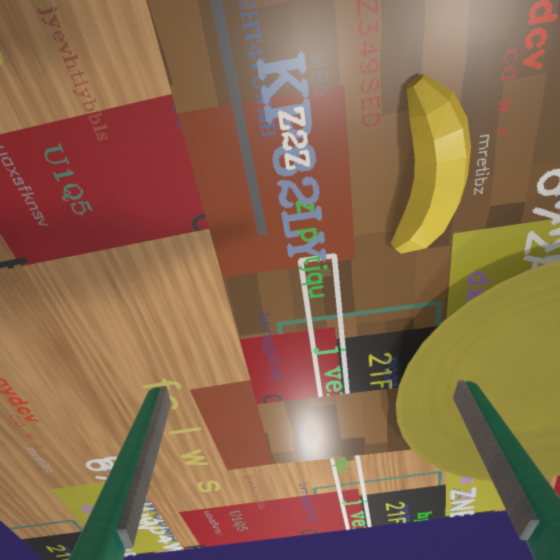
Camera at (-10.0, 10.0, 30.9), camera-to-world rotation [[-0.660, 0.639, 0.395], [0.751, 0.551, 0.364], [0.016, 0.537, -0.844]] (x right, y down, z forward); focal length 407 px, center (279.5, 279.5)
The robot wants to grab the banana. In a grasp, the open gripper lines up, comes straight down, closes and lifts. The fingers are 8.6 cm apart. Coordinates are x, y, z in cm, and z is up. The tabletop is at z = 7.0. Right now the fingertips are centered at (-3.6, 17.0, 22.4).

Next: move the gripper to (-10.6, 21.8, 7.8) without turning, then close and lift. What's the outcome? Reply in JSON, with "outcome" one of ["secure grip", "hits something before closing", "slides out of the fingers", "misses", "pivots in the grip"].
{"outcome": "secure grip"}

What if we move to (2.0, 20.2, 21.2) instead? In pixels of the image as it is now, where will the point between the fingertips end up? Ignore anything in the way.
(270, 477)

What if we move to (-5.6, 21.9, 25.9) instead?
(519, 546)

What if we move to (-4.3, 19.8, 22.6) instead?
(392, 427)

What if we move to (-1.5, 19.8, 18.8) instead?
(317, 384)
